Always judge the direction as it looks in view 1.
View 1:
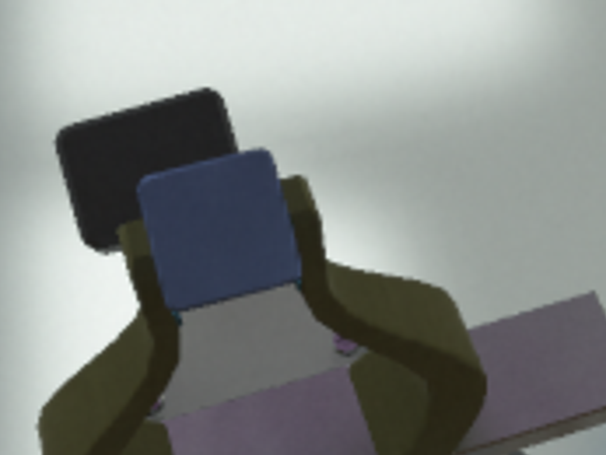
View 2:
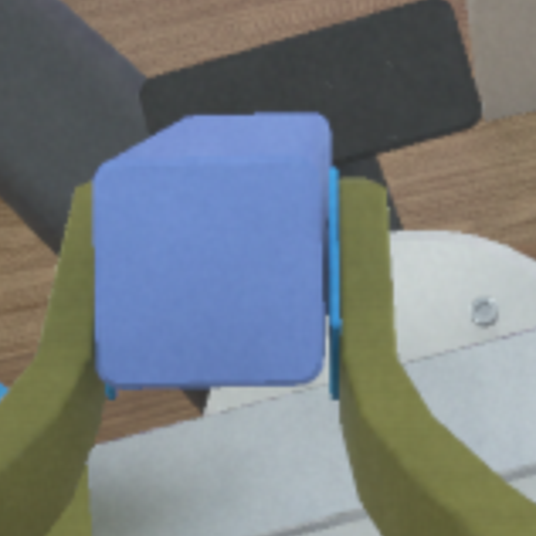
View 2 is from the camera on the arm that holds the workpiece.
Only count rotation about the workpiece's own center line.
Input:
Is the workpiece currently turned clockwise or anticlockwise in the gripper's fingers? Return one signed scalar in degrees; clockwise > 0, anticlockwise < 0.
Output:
2
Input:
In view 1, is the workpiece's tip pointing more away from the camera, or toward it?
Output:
toward
